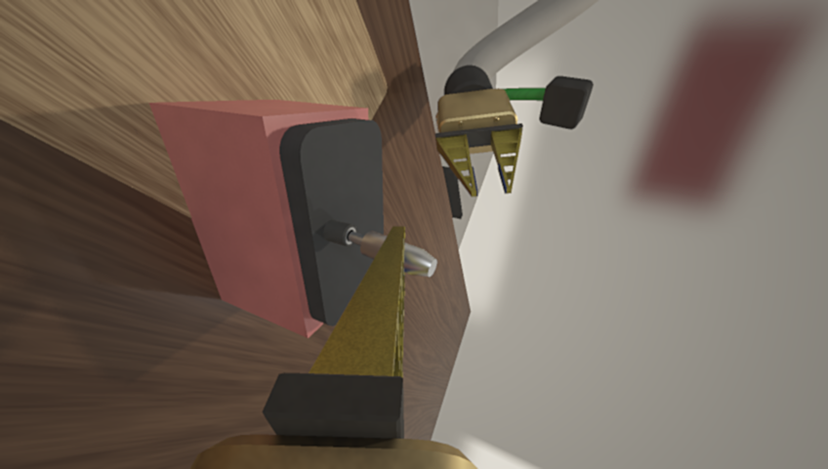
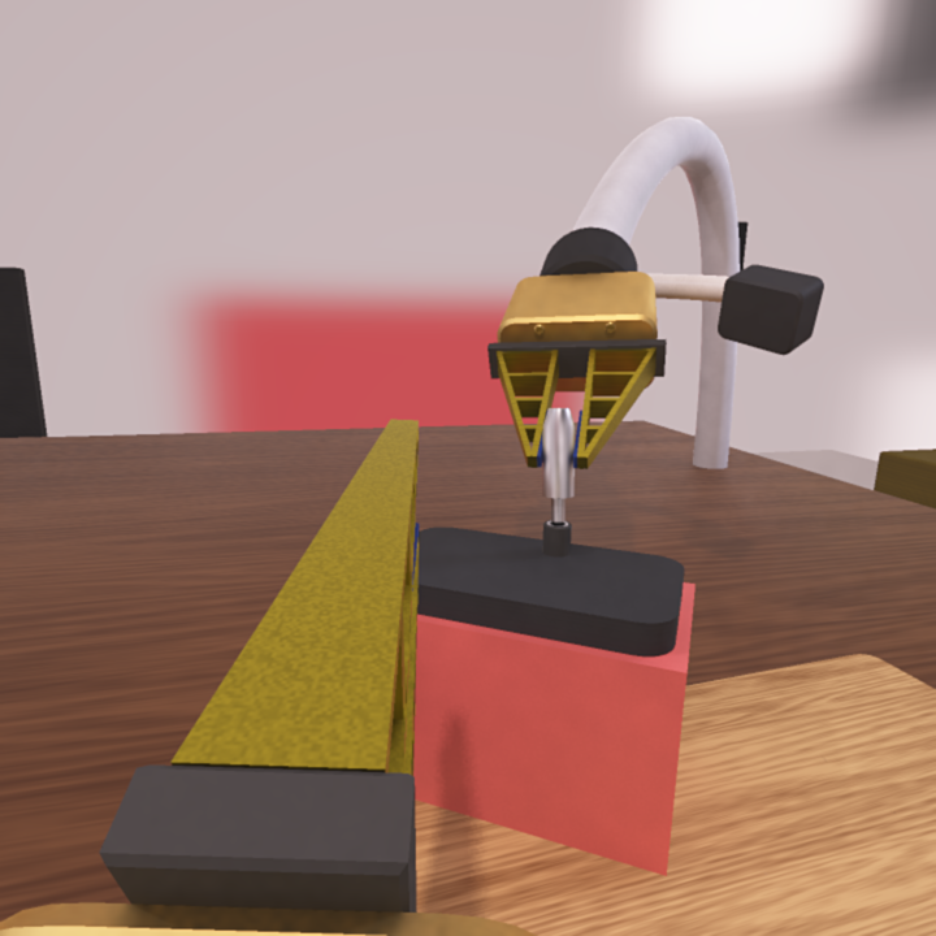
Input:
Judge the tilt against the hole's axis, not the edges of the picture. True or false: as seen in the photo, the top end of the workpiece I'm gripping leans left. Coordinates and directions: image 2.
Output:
True
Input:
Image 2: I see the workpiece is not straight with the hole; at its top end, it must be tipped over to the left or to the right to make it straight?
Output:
It must be tipped to the right.
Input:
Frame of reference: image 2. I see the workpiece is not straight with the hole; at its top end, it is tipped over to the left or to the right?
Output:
It is tipped to the left.
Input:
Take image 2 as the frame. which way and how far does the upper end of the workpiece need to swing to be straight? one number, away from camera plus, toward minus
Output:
-4.9°
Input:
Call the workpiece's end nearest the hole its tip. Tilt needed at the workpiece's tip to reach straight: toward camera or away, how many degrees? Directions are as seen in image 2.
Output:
Away, 4.9°
